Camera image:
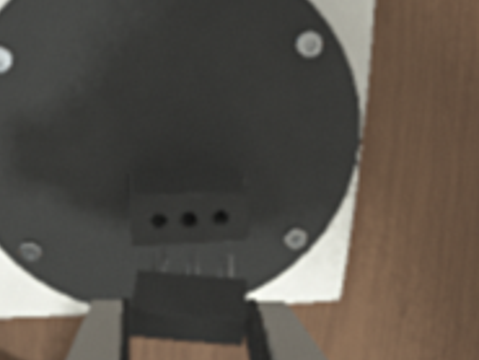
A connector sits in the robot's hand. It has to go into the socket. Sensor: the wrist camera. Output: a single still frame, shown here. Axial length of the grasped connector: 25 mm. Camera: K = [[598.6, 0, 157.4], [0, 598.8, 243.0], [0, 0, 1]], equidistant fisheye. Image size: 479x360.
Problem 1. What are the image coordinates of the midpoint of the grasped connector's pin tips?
(193, 254)
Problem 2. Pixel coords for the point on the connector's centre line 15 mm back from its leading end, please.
(190, 297)
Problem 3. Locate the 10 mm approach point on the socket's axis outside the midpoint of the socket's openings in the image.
(192, 240)
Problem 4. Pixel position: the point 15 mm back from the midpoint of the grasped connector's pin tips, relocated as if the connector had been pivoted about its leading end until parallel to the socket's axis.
(198, 290)
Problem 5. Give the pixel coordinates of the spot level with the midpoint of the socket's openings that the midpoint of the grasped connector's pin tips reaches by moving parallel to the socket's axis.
(190, 236)
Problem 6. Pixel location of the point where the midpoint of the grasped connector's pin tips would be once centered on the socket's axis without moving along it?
(192, 237)
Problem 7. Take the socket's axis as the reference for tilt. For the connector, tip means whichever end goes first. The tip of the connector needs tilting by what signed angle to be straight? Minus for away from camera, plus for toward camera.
-6.0°
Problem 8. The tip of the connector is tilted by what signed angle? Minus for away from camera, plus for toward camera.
+6.0°
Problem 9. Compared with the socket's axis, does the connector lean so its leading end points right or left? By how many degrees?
8.2° right
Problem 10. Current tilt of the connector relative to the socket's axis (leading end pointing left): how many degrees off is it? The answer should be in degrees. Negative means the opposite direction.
-8.2
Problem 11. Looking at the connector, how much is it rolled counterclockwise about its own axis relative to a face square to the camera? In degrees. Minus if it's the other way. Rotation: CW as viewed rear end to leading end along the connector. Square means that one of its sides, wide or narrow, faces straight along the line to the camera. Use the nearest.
-0.4
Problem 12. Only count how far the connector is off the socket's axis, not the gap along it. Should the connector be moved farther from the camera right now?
No
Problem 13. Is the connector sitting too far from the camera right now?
Yes
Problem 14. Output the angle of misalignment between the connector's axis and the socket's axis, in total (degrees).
10.2
